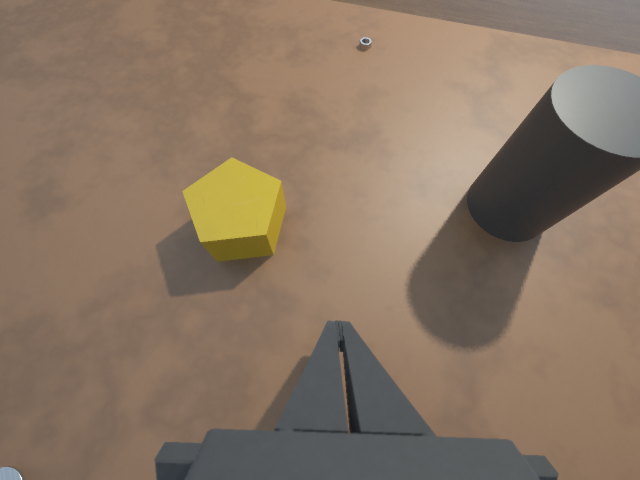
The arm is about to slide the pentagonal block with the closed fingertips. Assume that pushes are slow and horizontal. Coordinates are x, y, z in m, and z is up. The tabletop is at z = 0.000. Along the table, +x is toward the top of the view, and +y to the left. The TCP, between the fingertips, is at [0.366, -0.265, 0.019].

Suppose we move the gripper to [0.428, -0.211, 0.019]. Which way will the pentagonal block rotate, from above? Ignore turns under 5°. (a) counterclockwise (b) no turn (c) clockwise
b
